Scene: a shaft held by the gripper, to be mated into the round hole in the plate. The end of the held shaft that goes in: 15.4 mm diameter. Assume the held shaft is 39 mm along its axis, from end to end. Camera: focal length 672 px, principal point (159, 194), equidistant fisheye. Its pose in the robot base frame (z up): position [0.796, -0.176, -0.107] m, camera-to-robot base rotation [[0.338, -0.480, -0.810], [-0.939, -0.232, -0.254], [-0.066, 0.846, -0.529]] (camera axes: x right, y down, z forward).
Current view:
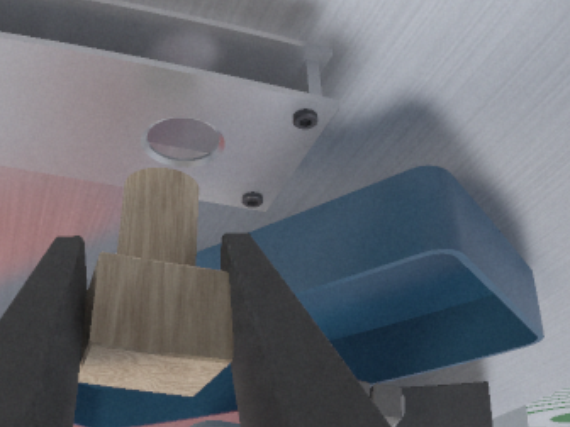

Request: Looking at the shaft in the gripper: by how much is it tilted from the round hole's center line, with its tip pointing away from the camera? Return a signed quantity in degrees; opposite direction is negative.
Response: 0.0
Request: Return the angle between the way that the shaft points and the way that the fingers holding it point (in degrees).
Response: 37.4
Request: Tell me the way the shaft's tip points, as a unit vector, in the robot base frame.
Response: [0.00, 0.00, -1.00]
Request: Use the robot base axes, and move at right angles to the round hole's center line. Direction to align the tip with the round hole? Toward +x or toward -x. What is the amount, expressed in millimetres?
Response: 2.1 mm -x
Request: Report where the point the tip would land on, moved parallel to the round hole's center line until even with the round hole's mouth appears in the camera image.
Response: (165, 132)
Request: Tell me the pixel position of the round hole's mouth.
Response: (182, 143)
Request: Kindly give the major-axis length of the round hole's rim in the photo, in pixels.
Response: 73
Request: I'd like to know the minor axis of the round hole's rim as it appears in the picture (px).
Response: 43
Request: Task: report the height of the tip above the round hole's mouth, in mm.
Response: 14.5
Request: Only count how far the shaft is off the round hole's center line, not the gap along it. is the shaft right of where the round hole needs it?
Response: no
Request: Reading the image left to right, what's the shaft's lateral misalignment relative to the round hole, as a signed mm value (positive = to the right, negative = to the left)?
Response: -3.8 mm
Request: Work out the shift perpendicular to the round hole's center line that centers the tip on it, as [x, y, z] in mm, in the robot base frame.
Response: [-2.1, -4.8, 0.0]
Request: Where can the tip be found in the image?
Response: (161, 188)
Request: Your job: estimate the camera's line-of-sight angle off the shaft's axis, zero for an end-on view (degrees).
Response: 57.5
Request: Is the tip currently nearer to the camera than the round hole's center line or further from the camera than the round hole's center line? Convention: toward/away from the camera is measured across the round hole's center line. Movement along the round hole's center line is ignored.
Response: Nearer
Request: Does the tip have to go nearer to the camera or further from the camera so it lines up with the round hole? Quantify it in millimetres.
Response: 3.5 mm further
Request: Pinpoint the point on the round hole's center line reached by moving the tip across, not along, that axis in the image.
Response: (179, 198)
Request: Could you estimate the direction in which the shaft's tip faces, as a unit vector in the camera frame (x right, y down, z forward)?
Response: [0.07, -0.85, 0.53]
